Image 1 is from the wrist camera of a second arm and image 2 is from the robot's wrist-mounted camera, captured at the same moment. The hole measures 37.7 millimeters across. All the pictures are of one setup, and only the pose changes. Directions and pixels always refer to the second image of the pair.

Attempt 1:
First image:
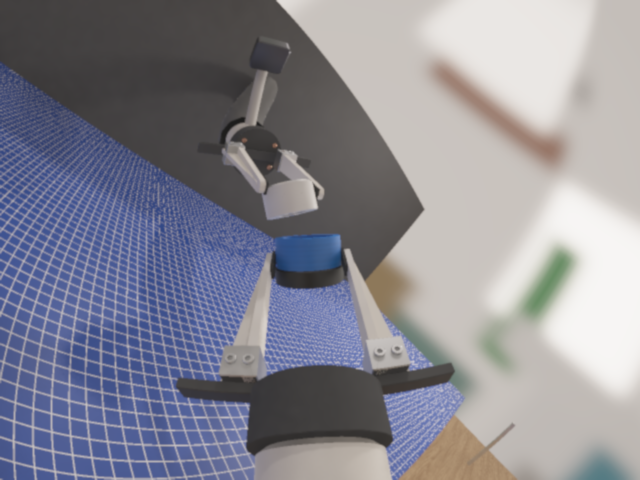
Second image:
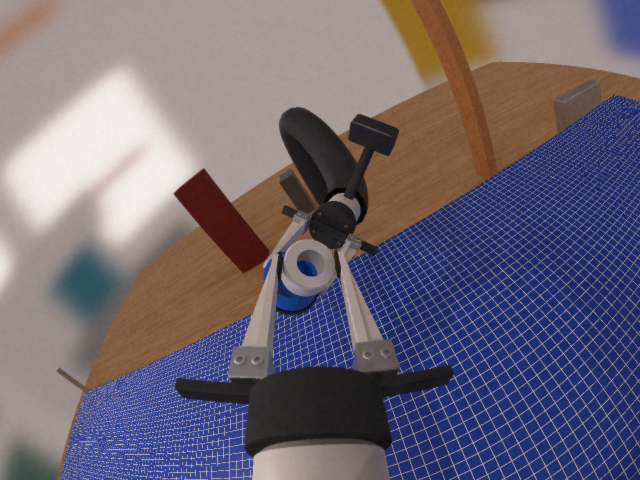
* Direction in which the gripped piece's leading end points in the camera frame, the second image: [-0.26, 0.42, 0.87]

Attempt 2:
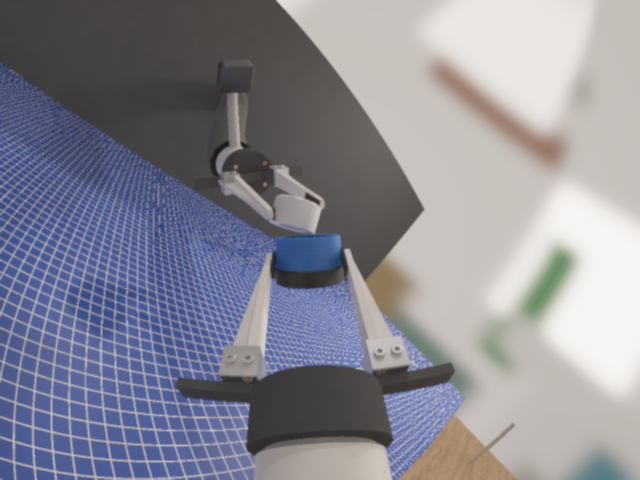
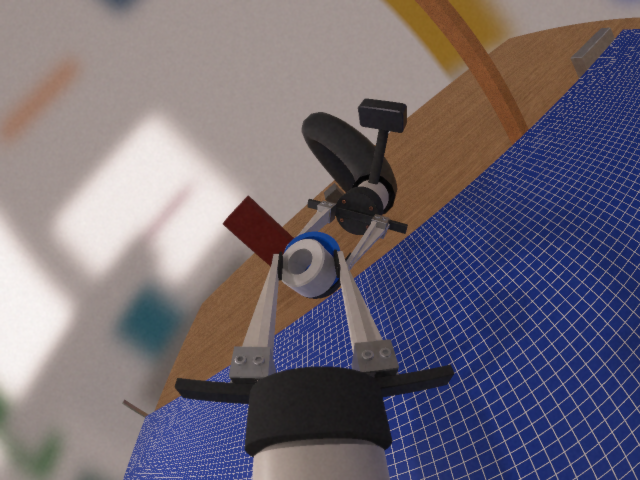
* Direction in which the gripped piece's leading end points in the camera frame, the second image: [0.47, 0.50, 0.73]
